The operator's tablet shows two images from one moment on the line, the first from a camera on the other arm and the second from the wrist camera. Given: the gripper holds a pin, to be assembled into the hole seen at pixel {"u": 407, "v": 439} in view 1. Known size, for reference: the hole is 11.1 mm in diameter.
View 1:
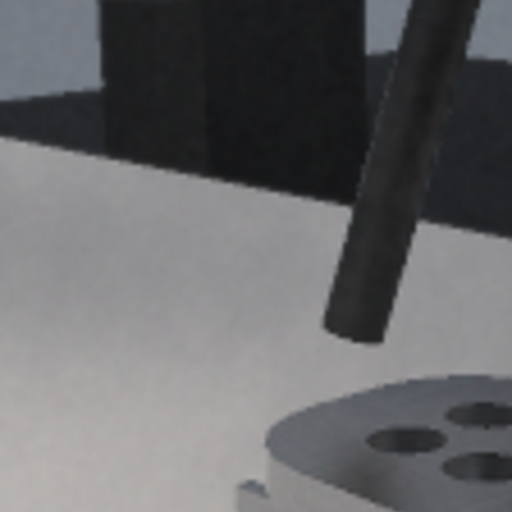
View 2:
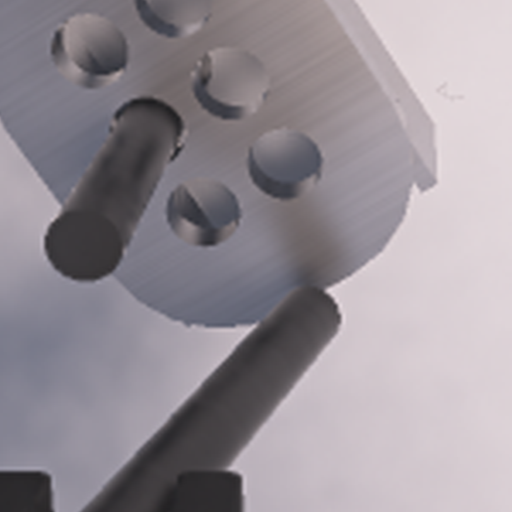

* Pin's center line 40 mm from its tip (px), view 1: [428, 61]
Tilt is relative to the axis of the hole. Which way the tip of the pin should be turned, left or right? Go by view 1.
It should be turned to the right.
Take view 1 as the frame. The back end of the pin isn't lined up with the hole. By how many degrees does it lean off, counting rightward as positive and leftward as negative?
+16°
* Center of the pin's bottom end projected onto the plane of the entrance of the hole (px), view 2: [315, 286]
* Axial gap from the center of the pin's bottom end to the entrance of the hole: 10 mm
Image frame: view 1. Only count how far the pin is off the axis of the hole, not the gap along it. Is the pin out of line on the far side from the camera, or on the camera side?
On the far side from the camera, 19 mm.
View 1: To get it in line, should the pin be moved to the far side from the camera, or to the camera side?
To the camera side, 19 mm.
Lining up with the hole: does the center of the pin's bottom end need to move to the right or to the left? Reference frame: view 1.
Right
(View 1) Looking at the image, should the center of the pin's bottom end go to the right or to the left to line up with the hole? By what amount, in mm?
Right, 7 mm
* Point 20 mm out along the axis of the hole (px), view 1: [406, 295]
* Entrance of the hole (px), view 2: [285, 164]
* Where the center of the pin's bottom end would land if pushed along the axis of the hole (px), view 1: [353, 397]
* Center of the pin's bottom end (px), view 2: [310, 315]
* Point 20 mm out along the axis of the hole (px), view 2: [272, 215]
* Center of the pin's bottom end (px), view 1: [352, 332]
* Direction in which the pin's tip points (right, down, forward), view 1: [-0.27, 0.93, 0.27]
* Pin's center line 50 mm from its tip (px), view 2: [156, 491]
